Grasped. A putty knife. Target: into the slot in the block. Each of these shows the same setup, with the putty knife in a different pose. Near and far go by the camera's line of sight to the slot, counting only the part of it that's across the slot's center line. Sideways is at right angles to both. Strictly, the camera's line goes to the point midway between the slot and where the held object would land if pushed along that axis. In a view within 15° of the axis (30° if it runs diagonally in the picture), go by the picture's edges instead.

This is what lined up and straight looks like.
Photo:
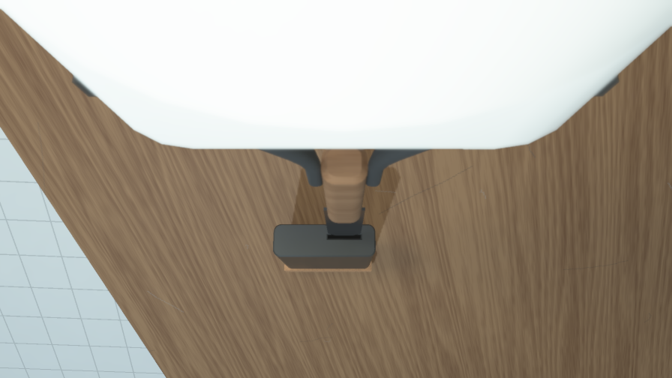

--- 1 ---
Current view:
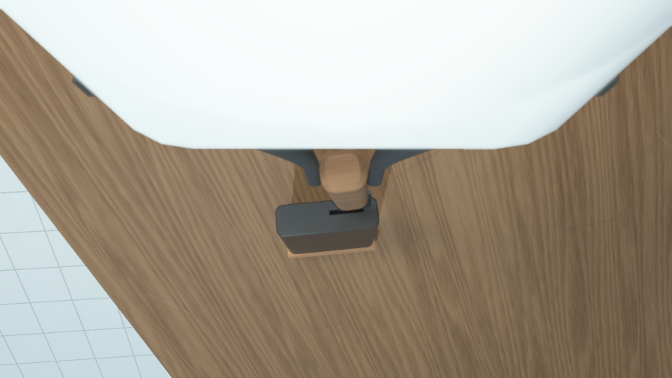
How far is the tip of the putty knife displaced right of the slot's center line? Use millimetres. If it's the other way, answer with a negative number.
4.9
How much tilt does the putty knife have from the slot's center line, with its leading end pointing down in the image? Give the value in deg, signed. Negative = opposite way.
-9
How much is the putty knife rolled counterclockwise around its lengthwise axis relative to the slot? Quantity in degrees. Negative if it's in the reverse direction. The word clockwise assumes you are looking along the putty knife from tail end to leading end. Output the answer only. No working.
2
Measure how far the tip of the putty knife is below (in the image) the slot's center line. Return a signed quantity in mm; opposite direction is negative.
-0.6
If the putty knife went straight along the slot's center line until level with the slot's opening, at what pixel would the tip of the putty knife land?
(355, 209)

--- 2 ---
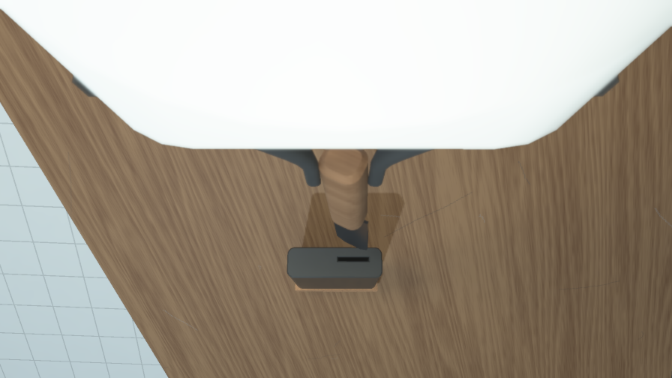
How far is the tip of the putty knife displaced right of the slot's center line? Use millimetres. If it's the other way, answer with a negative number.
-0.9
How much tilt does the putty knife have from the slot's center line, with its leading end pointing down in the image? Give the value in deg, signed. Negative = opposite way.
1
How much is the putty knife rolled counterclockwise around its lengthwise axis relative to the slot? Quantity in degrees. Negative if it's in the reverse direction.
-26
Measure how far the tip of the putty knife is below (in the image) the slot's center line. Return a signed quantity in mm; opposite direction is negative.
-3.0
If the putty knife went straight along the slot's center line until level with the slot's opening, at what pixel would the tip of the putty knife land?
(351, 254)

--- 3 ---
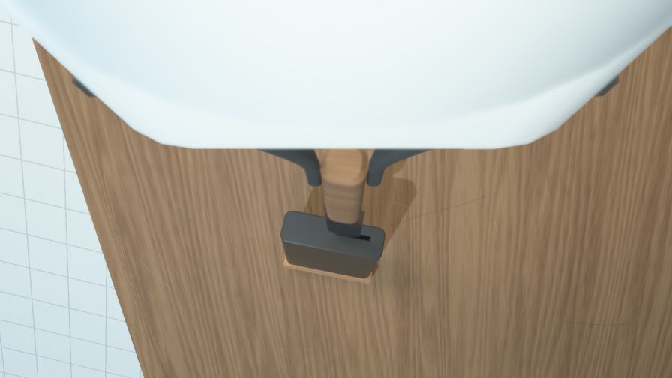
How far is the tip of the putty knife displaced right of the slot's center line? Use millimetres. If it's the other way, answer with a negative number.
-5.2
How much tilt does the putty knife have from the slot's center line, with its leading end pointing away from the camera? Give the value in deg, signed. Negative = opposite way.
5
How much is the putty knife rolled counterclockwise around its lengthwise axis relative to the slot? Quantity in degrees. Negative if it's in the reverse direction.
1
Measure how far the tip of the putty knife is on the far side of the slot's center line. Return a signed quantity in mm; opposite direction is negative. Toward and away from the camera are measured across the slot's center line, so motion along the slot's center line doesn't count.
-2.2
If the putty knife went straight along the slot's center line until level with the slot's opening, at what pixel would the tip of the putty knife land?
(344, 236)

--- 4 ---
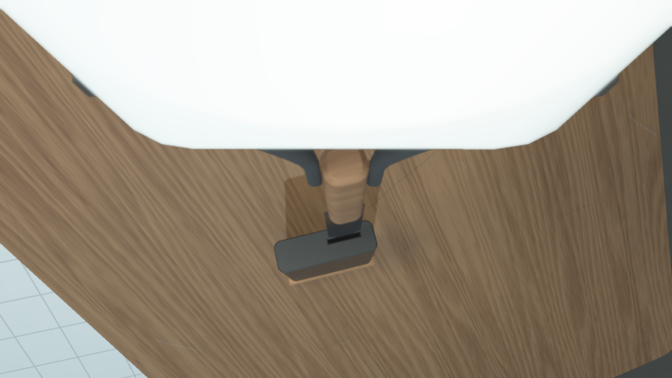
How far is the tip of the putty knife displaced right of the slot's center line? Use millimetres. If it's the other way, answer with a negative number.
0.0
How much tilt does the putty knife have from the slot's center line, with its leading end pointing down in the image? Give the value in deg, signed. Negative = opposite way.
0
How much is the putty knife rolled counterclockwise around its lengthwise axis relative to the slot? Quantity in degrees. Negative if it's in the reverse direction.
0
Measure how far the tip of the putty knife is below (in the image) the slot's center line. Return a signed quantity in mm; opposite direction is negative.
-0.4
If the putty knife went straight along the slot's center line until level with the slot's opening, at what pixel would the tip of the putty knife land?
(344, 237)

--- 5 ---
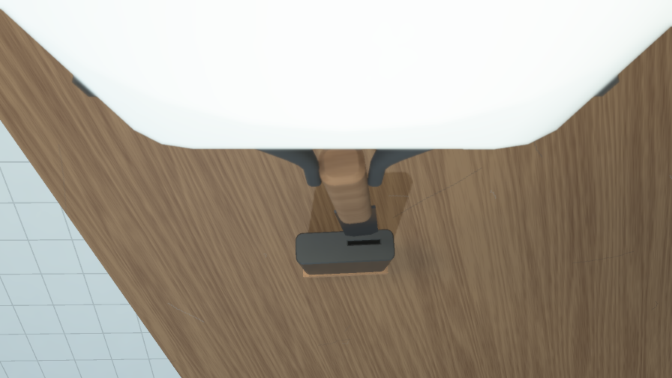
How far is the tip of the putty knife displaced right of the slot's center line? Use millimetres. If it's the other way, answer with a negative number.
-1.7
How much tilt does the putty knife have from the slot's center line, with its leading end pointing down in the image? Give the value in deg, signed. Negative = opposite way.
0
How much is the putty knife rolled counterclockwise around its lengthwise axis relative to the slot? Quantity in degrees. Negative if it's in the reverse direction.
3
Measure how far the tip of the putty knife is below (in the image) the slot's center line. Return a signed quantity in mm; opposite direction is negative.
-1.4
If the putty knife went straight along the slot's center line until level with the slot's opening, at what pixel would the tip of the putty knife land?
(361, 239)

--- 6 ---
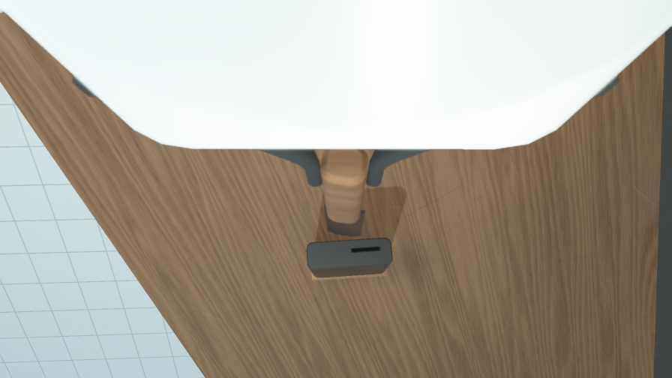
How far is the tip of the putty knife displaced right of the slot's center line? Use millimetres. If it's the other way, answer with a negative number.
-15.0
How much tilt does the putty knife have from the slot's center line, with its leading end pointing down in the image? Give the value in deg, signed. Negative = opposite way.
0
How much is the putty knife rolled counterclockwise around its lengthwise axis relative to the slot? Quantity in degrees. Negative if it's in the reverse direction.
-13
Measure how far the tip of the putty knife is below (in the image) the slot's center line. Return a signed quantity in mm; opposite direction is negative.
0.9
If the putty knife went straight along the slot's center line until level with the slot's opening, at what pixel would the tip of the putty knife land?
(344, 250)

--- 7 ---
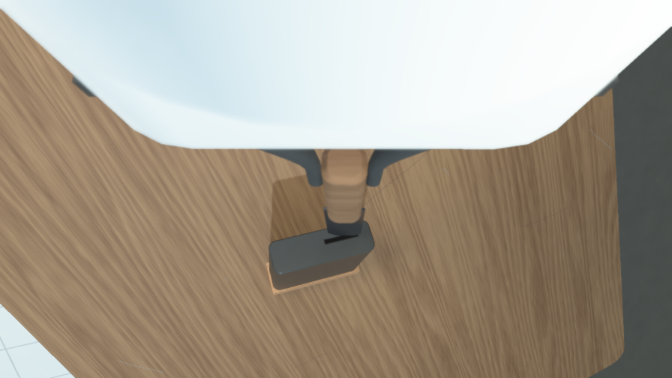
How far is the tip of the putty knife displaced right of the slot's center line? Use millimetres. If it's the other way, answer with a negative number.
0.8
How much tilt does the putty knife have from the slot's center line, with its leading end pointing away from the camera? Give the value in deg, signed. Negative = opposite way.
8
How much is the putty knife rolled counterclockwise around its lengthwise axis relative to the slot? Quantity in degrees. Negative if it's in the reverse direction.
-17
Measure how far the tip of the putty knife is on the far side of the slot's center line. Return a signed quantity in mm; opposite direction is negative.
1.8
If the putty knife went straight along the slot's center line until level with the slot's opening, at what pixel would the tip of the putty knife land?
(343, 235)
